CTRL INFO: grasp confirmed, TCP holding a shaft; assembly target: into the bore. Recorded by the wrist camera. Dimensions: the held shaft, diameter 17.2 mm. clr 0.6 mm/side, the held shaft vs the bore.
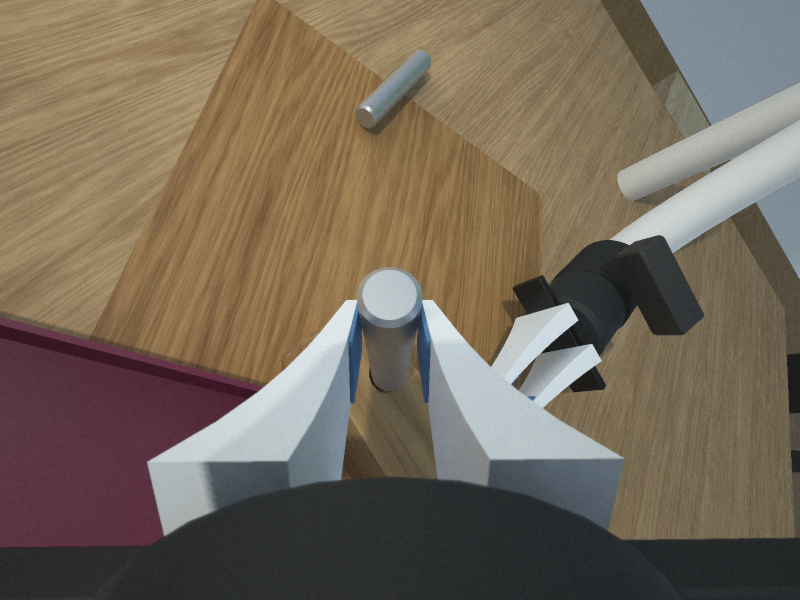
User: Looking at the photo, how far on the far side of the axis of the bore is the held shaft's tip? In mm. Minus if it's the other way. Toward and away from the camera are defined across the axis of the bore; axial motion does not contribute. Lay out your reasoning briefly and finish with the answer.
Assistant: Tip at (389, 373), bore at (386, 373)
Gap along the axis ≈ 6.7 mm
Pushed straight in, it lands at (382, 375)
Its miss has a component of 5.0 px towards the camera
Scale that way ≈ 1.7 px/mm
Offset = 5.0 / 1.7 = 2.9 mm
Final answer: -2.9
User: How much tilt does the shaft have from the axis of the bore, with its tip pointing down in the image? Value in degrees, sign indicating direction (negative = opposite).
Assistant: 11
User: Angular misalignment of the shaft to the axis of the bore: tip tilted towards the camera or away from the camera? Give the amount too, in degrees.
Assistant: 32 degrees away
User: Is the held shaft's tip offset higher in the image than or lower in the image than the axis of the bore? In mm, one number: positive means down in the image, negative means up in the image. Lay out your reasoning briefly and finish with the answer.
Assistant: Tip at (389, 373), bore at (386, 373)
Gap along the axis ≈ 6.7 mm
Pushed straight in, it lands at (382, 375)
Its miss has a component of 0.5 px down in the image
Scale that way ≈ 2.05 px/mm
Offset = 0.5 / 2.05 = 0.2 mm
Final answer: 0.2
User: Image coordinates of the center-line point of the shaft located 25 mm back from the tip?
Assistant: (389, 361)
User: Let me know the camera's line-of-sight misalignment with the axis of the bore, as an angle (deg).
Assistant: 33
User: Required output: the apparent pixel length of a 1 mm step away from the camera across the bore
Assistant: 1.7
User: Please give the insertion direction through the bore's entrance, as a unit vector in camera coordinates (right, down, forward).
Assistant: [-0.57, 0.25, 0.78]
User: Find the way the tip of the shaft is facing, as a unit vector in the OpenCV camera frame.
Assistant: [-0.02, 0.37, 0.93]
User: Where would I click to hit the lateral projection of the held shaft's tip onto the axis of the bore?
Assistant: (394, 372)
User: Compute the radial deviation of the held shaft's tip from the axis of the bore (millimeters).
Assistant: 2.9
